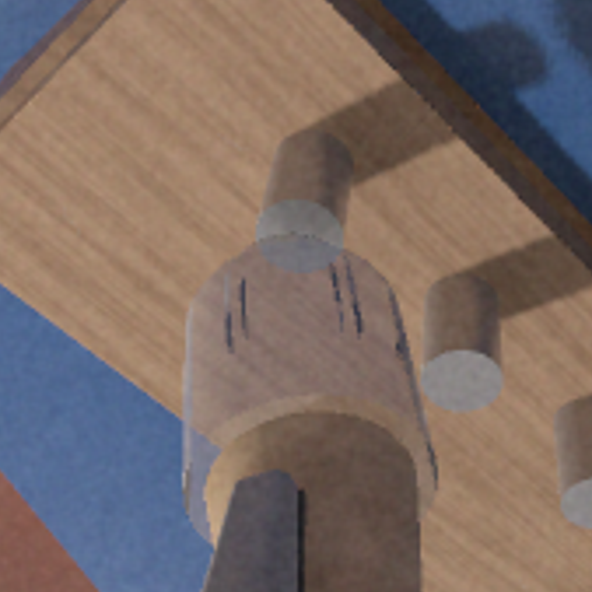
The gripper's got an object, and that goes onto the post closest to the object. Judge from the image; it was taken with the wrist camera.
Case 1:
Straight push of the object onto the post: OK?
No. Swing the object's rear end 10.2° left and 3.0° away from the camera, pivoting on its leading end. Then push it straight on.
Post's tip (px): (299, 237)
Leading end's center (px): (289, 287)
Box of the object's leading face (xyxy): [223, 232, 353, 338]
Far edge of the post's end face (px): (292, 272)
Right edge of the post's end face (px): (343, 245)
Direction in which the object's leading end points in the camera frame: [-0.09, -0.60, 0.79]
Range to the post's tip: 15.8 cm
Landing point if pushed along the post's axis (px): (298, 237)
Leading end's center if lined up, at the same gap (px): (289, 287)
